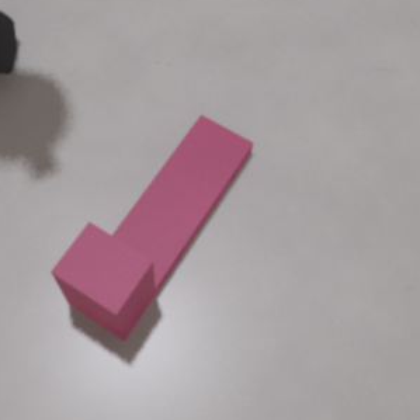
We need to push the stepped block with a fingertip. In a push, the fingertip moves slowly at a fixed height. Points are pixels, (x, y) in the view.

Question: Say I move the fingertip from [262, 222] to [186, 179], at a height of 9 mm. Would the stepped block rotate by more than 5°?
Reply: Yes.
